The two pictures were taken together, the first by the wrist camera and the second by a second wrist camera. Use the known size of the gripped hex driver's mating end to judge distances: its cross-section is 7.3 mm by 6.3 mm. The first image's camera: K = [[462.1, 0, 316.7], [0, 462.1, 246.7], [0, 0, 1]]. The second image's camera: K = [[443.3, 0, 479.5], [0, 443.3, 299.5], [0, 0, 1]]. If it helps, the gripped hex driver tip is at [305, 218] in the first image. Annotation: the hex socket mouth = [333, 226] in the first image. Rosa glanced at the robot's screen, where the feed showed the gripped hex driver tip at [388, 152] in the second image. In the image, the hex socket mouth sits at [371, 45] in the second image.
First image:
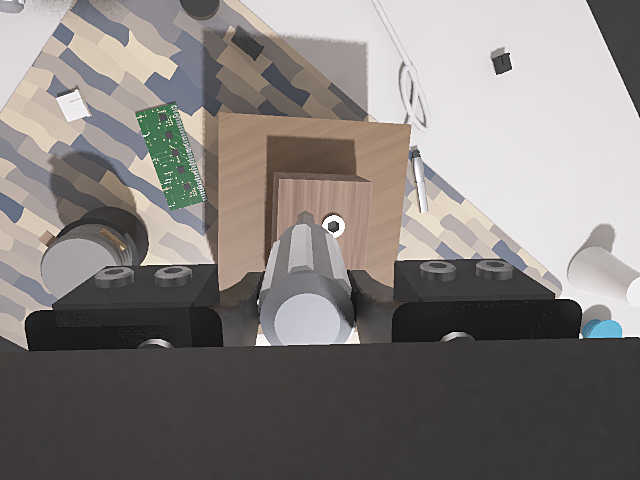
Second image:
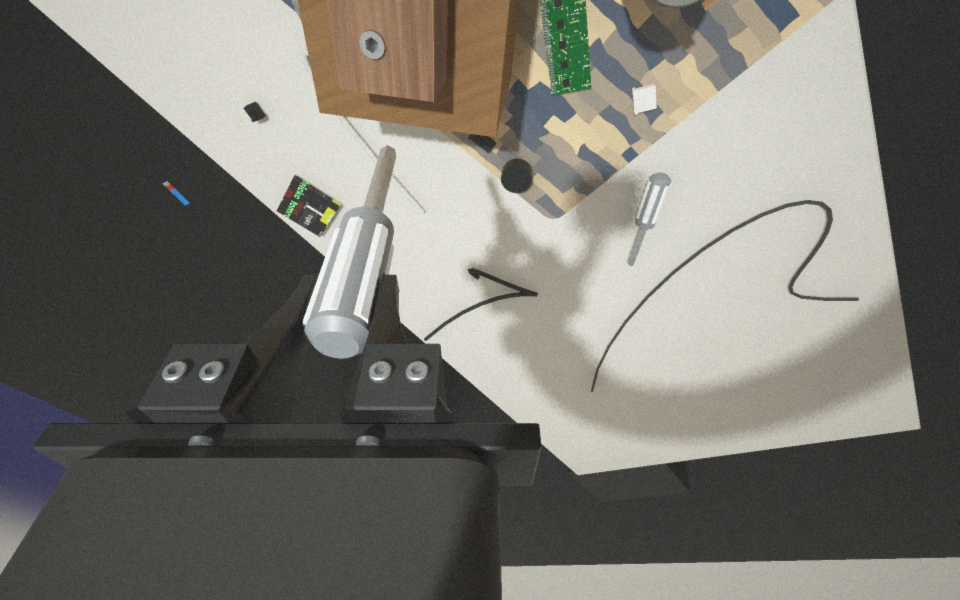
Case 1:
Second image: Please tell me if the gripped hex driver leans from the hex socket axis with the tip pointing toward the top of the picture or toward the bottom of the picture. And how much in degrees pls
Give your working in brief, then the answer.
Tip at [388, 152]
50 mm back along its center line: [369, 223]
If it were straight, that would be at [348, 220]
The difference has a component of 2.1 px toward the bottom of the picture
At about 2.33 px/mm, that's 2.1 / 2.33 = 0.9 mm
Its rear end leans asin(0.9 / 50) = 1° that way, so its tip points toward the top of the picture
So: up, 1°

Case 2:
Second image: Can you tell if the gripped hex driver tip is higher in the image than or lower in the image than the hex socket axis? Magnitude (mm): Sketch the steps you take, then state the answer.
Tip at [388, 152], hex socket at [371, 45]
Gap along the axis ≈ 70.1 mm
Pushed straight in, it lands at [425, 89]
Its miss has a component of 41.4 px toward the bottom of the picture
Scale that way ≈ 2.03 px/mm
Offset = 41.4 / 2.03 = 20.4 mm
So: lower, 20.4 mm

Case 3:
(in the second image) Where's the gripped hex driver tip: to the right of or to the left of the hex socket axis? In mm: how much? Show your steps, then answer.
Tip at [388, 152], hex socket at [371, 45]
Gap along the axis ≈ 70.1 mm
Pushed straight in, it lands at [425, 89]
Its miss has a component of 48.8 px to the right
Scale that way ≈ 1.83 px/mm
Offset = 48.8 / 1.83 = 26.7 mm
So: right, 26.7 mm

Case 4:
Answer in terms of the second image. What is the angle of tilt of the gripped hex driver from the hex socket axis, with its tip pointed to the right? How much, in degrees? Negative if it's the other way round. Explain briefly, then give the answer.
Tip at [388, 152]
50 mm back along its center line: [369, 223]
If it were straight, that would be at [348, 220]
The difference has a component of 19.7 px to the right
At about 2.68 px/mm, that's 19.7 / 2.68 = 7.4 mm
Its rear end leans asin(7.4 / 50) = 9° that way, so its tip points to the left
So: -9

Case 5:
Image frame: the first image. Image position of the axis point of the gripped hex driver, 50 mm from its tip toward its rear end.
[306, 250]

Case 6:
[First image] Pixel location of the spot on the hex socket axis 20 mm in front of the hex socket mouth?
[341, 234]

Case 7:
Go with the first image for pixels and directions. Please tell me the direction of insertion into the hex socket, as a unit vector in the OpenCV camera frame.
[-0.17, -0.26, 0.95]

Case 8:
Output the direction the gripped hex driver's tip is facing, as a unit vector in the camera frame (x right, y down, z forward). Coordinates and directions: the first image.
[-0.03, -0.25, 0.97]

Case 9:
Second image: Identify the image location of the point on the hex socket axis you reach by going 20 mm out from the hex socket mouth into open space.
[359, 58]

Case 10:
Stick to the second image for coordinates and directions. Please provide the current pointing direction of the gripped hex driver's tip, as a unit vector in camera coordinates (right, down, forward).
[0.00, -0.74, 0.68]

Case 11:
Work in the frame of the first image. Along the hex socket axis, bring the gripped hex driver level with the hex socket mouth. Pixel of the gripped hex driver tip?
[286, 193]

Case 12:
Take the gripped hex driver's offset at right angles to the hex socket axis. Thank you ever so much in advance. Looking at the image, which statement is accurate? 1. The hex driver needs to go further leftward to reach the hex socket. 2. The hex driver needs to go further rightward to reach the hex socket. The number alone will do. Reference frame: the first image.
2
